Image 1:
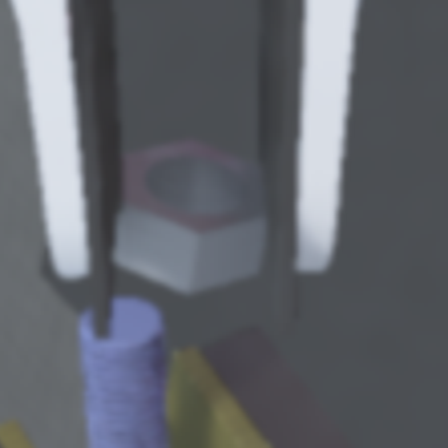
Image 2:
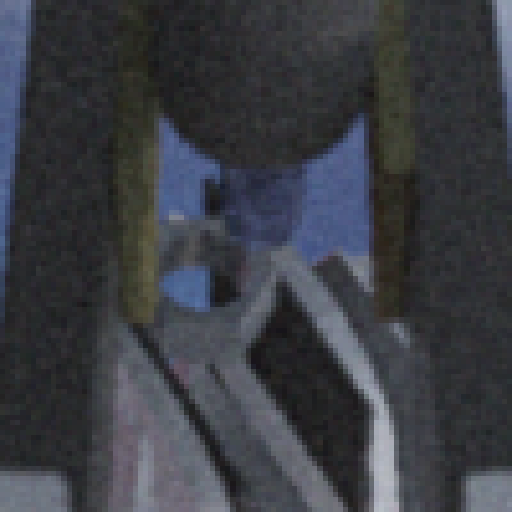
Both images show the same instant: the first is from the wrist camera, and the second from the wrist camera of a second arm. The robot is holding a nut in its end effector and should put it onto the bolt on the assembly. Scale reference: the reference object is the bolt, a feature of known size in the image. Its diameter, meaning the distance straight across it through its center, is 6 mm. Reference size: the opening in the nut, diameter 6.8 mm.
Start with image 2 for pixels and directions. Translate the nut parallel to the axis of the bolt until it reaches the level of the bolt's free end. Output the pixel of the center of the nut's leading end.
(202, 237)
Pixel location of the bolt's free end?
(262, 216)
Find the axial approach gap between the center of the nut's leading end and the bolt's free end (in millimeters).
5.5
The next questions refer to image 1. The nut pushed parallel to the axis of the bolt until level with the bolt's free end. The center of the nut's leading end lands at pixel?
(186, 311)
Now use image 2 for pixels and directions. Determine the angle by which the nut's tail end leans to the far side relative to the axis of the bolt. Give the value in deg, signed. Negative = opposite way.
-8
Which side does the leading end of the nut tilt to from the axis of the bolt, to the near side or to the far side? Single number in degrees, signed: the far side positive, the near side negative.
8
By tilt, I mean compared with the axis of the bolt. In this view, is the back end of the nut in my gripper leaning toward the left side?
Yes
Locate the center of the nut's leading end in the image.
(203, 269)
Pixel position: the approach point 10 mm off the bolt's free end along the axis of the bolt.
(263, 274)
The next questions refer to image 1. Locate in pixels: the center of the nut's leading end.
(184, 246)
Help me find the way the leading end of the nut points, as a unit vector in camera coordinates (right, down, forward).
[-0.13, 0.76, 0.64]
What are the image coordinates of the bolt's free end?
(121, 320)
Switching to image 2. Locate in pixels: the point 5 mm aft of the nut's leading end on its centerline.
(198, 305)
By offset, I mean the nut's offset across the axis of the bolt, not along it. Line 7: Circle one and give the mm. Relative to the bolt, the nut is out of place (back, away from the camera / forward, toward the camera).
Forward, toward the camera, 1.5 mm
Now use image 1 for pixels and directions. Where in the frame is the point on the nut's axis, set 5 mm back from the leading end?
(194, 185)
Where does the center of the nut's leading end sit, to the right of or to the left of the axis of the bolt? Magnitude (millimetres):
4.6 mm right
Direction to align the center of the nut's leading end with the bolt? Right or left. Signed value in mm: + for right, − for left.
-4.6
